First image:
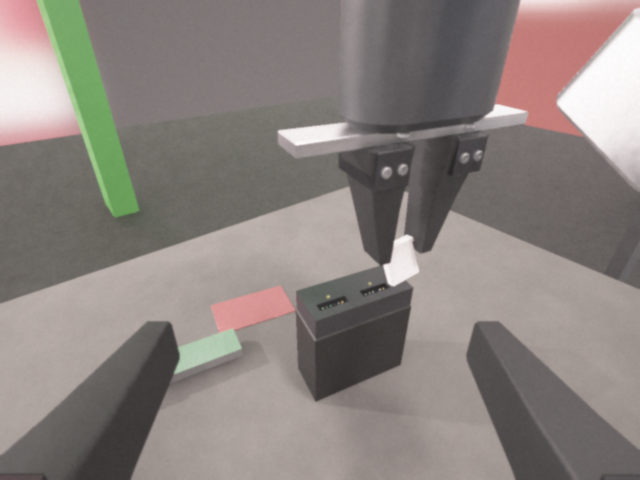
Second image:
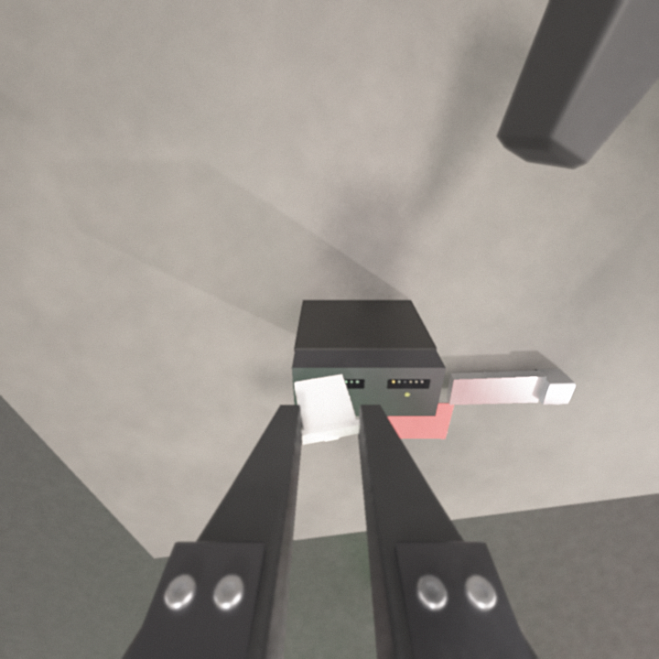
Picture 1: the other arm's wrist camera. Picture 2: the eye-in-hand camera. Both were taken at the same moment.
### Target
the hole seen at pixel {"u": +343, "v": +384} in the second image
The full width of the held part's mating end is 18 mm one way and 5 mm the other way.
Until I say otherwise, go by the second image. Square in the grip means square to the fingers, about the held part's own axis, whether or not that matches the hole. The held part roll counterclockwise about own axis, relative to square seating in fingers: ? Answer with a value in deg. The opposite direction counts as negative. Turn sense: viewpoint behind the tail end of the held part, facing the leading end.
-2
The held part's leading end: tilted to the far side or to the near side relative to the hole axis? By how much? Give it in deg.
14° to the near side
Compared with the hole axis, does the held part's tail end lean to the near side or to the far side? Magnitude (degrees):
14° to the far side
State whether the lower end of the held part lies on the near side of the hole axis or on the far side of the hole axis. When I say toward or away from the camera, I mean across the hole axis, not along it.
near side
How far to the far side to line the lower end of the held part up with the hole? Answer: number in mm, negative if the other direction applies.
12
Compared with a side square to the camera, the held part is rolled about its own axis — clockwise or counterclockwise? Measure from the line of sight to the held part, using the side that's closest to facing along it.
clockwise
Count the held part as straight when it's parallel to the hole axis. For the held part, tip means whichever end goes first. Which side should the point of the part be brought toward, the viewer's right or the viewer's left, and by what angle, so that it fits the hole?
The viewer's right, 13°
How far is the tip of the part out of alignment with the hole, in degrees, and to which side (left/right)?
13 degrees, left
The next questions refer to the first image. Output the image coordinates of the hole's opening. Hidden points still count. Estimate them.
(375, 289)
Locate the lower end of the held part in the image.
(403, 277)
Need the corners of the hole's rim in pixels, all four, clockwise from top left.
(359, 290), (385, 282), (390, 287), (364, 296)
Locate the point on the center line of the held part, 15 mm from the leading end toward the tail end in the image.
(398, 255)
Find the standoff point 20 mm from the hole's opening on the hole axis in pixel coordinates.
(377, 261)
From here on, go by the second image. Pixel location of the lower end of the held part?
(318, 382)
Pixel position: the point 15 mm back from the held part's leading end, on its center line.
(327, 416)
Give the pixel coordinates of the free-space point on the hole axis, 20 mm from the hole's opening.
(345, 417)
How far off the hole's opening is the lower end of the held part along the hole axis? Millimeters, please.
14 mm
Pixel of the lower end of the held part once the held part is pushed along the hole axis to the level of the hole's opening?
(319, 361)
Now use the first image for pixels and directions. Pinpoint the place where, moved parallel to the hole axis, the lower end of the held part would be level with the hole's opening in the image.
(400, 296)
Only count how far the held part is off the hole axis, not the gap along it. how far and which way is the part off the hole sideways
15 mm right
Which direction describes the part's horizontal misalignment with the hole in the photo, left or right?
Right
